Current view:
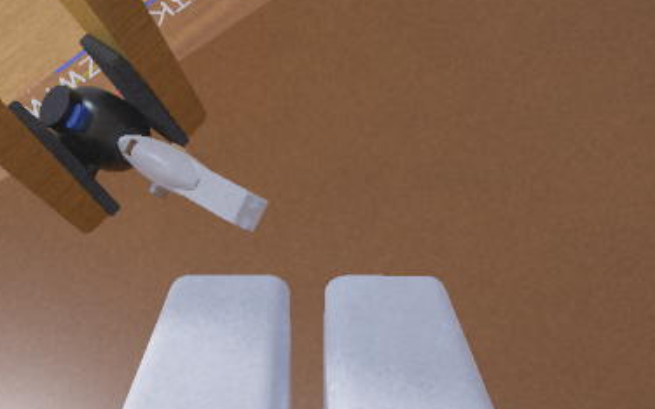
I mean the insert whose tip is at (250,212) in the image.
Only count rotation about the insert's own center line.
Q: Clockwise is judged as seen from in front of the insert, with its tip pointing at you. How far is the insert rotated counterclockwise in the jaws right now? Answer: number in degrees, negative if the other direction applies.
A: 18.1
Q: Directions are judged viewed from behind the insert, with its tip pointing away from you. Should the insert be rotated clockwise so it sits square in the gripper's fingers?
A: no
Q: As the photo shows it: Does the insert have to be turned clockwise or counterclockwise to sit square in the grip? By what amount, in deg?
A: clockwise, 18.1°
